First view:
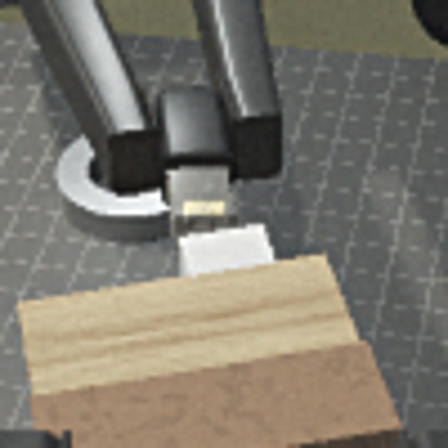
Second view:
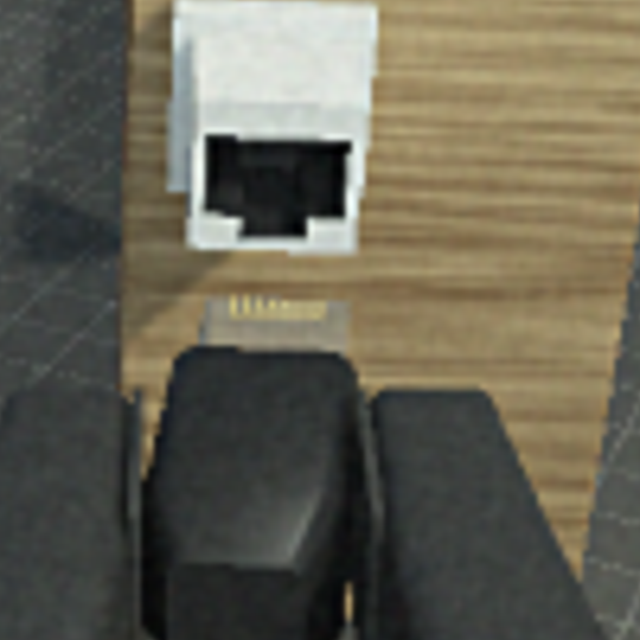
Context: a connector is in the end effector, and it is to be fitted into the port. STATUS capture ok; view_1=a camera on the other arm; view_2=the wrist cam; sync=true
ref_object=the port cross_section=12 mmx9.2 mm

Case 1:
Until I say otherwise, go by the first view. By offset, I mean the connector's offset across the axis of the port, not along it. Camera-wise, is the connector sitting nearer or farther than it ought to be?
farther

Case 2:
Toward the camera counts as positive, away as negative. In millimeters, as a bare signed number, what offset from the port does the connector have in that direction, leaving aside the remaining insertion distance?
-6

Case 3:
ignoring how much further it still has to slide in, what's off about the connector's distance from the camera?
it's too far

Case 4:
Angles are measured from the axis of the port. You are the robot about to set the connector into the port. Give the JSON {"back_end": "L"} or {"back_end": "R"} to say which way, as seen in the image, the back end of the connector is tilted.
{"back_end": "R"}
